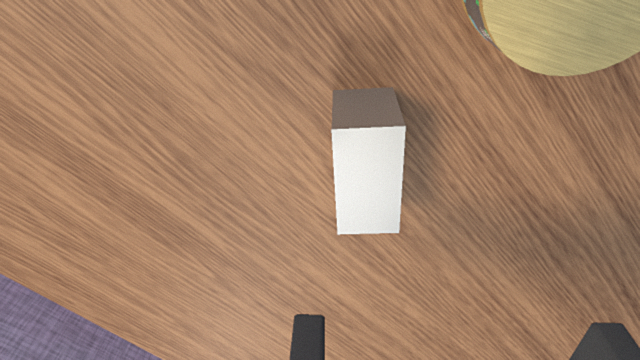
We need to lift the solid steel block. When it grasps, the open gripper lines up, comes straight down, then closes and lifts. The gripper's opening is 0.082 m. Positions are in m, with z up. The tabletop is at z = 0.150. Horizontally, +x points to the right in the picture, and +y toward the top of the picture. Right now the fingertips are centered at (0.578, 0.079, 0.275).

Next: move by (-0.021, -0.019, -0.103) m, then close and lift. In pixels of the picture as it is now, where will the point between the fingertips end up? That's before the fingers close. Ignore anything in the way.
(364, 198)

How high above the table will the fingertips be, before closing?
0.022 m

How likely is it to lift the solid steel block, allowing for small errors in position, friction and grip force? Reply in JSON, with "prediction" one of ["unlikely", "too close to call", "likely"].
{"prediction": "likely"}

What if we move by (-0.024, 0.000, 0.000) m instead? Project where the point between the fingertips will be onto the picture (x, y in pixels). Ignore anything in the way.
(376, 338)

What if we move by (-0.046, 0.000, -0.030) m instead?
(313, 269)
